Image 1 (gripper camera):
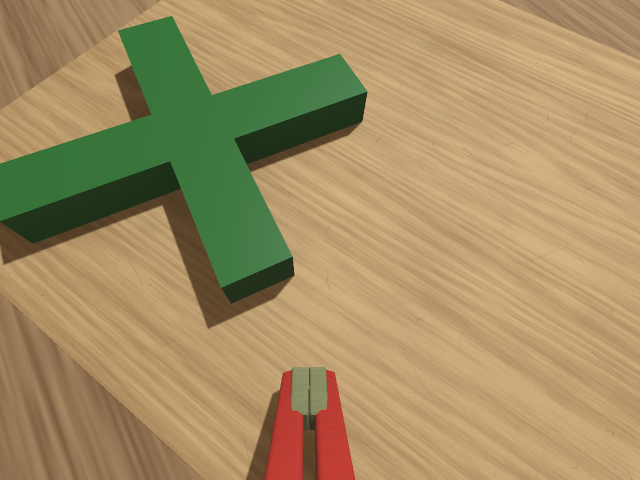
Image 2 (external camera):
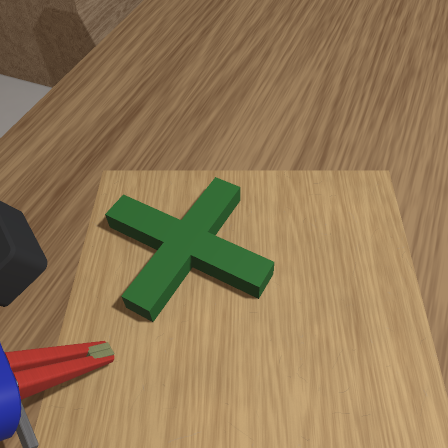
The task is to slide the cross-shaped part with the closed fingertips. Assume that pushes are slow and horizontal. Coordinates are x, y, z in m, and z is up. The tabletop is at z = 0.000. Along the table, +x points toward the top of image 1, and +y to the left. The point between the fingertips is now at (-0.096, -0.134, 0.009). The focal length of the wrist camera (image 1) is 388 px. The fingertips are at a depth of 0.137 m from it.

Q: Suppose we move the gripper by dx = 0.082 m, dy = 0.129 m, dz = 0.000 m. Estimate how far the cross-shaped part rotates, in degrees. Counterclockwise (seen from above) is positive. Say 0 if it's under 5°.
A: -18

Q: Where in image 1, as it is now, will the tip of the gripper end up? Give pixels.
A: (17, 177)

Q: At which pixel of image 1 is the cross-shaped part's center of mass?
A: (197, 141)
